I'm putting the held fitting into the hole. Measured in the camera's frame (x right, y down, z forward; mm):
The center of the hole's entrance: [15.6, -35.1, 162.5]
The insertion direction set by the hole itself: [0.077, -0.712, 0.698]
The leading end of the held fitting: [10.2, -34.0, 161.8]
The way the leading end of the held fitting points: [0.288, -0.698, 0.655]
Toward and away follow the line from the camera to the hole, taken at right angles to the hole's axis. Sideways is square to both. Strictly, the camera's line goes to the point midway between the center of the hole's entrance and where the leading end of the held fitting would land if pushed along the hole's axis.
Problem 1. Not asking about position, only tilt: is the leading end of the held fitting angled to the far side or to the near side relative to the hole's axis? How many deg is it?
0.9° to the near side

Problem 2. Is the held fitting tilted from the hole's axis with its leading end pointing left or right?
Right

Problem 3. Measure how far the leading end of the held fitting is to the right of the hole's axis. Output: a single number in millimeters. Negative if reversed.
-5.2

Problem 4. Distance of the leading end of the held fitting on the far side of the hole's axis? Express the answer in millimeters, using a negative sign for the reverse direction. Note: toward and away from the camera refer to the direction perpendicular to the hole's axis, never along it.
0.1
